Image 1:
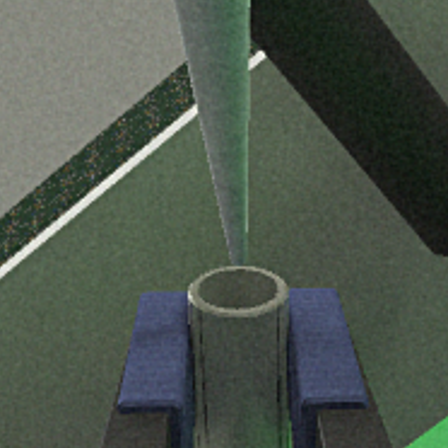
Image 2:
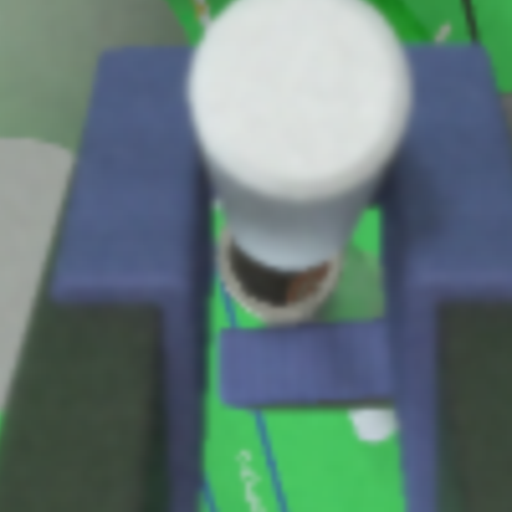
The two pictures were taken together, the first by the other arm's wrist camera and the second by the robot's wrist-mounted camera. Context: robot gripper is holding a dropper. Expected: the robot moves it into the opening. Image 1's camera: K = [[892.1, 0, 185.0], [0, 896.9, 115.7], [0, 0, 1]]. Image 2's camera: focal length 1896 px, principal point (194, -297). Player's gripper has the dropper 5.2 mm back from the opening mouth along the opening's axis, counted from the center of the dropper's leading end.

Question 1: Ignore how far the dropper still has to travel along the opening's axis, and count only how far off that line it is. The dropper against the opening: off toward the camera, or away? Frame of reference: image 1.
toward the camera
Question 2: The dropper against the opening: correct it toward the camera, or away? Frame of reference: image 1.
away
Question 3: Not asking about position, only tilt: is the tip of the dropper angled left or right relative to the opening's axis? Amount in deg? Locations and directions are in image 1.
Right, 3°
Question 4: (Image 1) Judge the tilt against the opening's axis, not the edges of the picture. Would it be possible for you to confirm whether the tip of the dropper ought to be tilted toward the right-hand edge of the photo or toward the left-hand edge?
It ought to be tilted toward the left-hand edge.
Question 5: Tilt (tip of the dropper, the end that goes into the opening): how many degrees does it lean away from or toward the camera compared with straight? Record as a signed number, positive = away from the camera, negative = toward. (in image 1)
8°
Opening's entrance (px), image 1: (237, 288)
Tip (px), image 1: (239, 261)
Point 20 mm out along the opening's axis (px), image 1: (233, 161)
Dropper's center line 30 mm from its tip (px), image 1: (219, 69)
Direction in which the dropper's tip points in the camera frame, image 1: [0.11, 0.89, 0.43]
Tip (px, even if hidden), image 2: (287, 241)
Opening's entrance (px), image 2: (280, 251)
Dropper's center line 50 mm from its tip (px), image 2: (291, 193)
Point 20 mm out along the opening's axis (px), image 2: (253, 226)
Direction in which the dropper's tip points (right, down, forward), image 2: [0.04, 0.35, 0.94]
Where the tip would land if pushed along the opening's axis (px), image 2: (293, 247)
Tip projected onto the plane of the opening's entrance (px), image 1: (240, 293)
